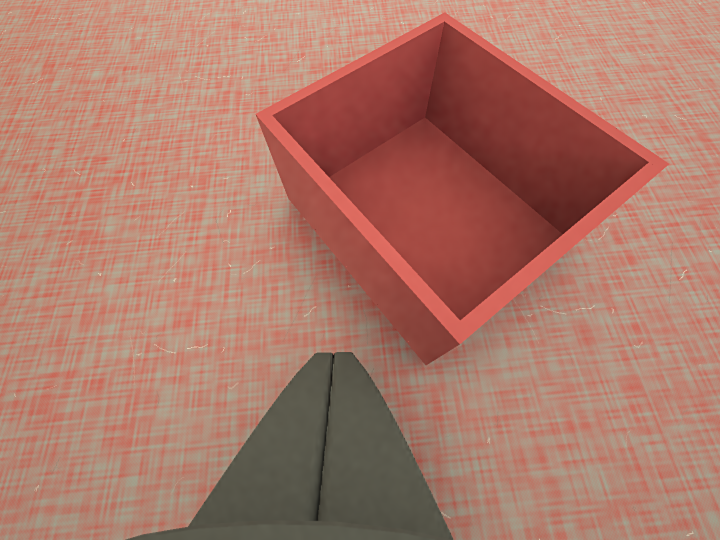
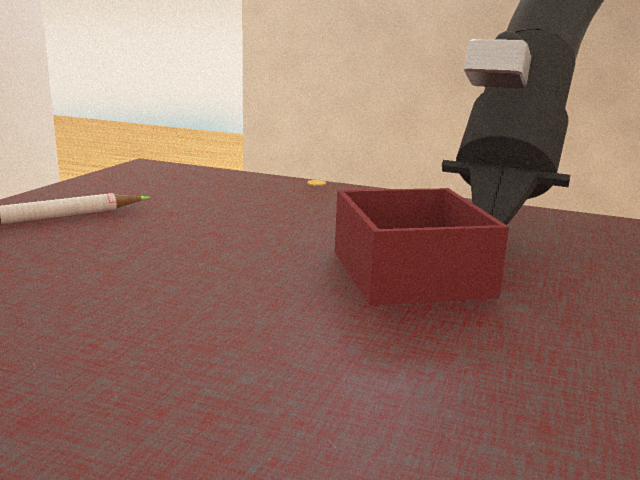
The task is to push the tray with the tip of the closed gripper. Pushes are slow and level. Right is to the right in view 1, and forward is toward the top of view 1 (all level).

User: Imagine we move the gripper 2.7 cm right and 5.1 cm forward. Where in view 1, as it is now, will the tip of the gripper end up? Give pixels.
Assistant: (409, 222)

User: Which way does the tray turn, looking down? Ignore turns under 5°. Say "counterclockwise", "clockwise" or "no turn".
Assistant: no turn

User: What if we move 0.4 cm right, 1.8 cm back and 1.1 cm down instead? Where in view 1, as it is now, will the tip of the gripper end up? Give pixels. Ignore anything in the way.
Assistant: (348, 423)

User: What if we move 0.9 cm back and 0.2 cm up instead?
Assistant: (333, 391)
